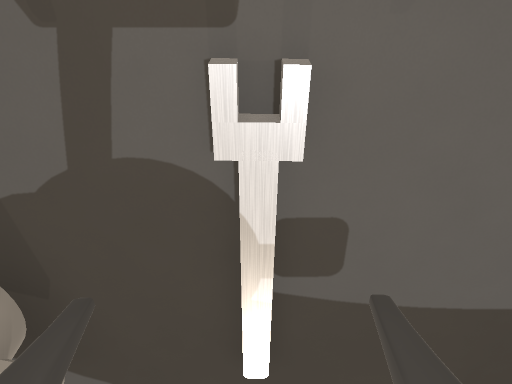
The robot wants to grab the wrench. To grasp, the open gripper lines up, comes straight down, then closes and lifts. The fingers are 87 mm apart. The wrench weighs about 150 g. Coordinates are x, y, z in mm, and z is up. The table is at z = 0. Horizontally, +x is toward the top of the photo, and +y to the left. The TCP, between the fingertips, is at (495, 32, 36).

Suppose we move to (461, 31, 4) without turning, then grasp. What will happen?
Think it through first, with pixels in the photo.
Open fingertips: (143, 294) and (338, 292)
Their height above the table: 4 mm
Way in: clear.
The fingers overlap it by 4 mm from their tips.
Width at the pads: 13 mm
Once gripped, the pads press on it about 5° from head-on.
Weight: about 150 g
Center of mass: (257, 248), 27 mm horizontally from the middle of where it's gripped
The pads can hold that.
Answer: It's held firmly, and lifts cleanly.

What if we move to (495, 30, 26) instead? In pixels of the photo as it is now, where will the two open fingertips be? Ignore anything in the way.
(113, 277) and (368, 274)

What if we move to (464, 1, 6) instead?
(209, 295) and (409, 293)

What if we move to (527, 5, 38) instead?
(163, 224) and (497, 219)
